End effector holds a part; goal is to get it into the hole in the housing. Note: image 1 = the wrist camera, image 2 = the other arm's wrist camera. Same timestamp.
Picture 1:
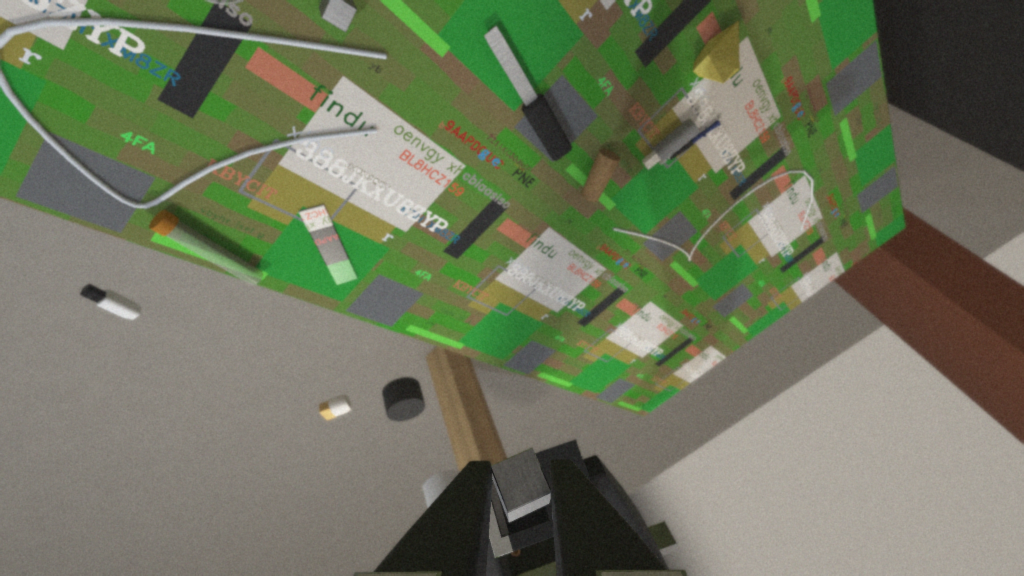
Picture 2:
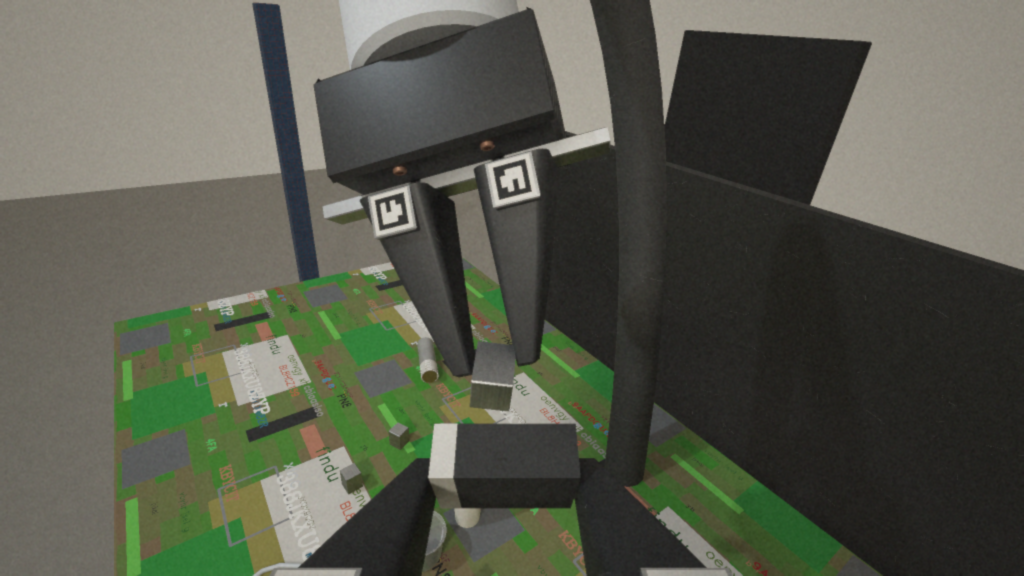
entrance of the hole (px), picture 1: (517, 502)
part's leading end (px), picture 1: (520, 491)
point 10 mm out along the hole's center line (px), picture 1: (517, 504)
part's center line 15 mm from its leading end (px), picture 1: (520, 482)
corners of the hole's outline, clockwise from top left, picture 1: (486, 484), (533, 468), (550, 520), (501, 537)
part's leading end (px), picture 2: (490, 397)
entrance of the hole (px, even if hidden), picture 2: (482, 442)
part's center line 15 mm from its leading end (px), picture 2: (494, 365)
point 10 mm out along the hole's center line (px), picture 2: (483, 413)
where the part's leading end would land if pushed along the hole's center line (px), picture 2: (489, 447)
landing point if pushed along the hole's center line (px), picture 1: (519, 489)
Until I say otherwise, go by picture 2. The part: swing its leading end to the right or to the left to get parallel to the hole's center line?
right
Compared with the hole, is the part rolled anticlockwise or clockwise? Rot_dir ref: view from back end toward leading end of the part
anticlockwise
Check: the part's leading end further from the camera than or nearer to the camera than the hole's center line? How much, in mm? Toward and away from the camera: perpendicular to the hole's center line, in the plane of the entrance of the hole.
3.8 mm further
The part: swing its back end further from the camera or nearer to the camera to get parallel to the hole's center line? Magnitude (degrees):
11.8 degrees nearer
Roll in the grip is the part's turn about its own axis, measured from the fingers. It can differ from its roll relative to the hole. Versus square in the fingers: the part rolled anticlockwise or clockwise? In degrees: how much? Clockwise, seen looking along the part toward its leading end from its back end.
22.8 degrees anticlockwise
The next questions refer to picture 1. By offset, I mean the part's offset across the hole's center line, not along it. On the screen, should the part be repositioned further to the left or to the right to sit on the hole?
It should be repositioned further to the left.
